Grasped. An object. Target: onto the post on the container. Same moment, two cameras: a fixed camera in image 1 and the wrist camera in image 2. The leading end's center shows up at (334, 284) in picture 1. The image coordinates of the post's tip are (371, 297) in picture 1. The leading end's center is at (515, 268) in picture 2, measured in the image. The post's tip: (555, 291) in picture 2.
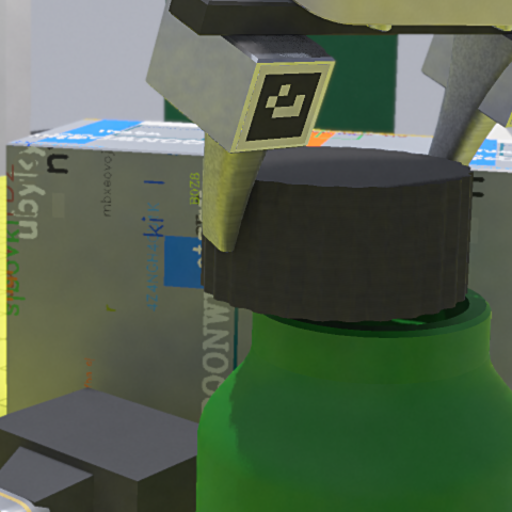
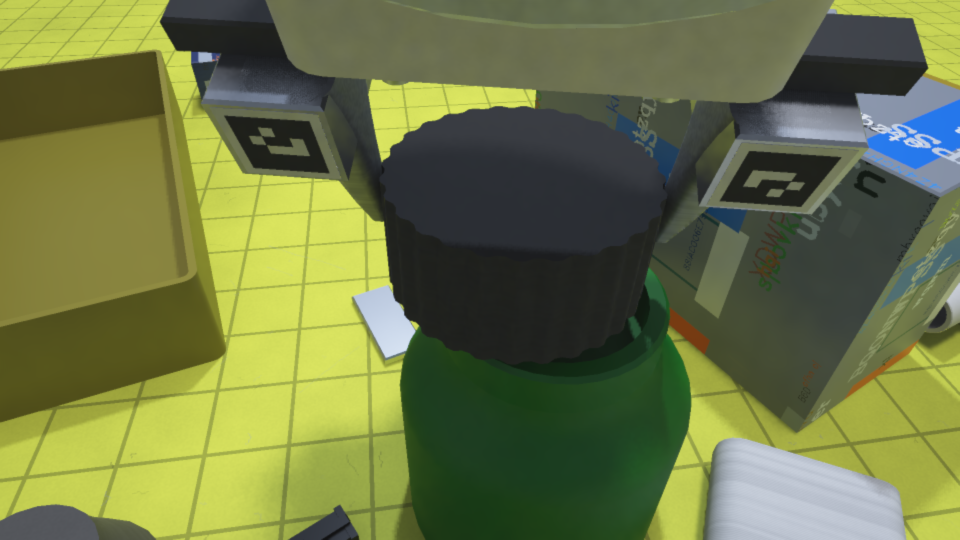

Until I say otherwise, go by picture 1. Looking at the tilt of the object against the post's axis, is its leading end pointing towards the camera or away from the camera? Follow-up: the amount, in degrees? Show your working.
Leading end at (334, 284)
20 mm back along its center line: (337, 186)
If it were straight, that would be at (337, 186)
The difference has a component of 0.0 px away from the camera
At about 0.86 px/mm, that's 0.0 / 0.86 = 0.0 mm
Its upper end leans asin(0.0 / 20) = 0° that way
=> 0 deg

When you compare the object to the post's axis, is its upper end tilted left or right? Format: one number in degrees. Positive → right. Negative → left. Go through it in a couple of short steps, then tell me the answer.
Leading end at (334, 284)
20 mm back along its center line: (337, 186)
If it were straight, that would be at (337, 186)
The difference has a component of 0.3 px right
At about 5.01 px/mm, that's 0.3 / 5.01 = 0.1 mm
Its upper end leans asin(0.1 / 20) = 0° that way
=> 0

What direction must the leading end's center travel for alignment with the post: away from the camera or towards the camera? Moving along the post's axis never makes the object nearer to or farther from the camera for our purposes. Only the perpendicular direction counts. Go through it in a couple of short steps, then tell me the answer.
Picture 1: leading end at (334, 284), post at (371, 297)
Picture 2: leading end at (515, 268), post at (555, 291)
Let g be the gap along the axis, d the offset away from picture 1's camera, and s the offset to the right in picture 1
s ≈ -7.8 mm
In picture 1 it looks 2.4 mm out along the axis: 0.97 g + 0.26 d = 2.4
In picture 2 it looks -9.1 mm across the axis (right is positive): 0.65 d + 0.76 s = -9.1
Solving: g = 3.8 mm, d = -4.9 mm
=> Away
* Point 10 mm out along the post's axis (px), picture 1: (373, 250)
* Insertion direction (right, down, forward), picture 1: [-0.03, 0.99, 0.12]
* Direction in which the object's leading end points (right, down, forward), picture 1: [-0.04, 0.99, 0.12]
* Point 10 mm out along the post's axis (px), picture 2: (560, 255)
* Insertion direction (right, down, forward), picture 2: [-0.02, 0.75, 0.66]
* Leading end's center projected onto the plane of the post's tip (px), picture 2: (514, 281)
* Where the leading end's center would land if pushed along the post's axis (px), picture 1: (333, 302)

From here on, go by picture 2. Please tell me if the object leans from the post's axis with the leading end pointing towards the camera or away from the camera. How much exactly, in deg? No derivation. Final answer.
0 deg
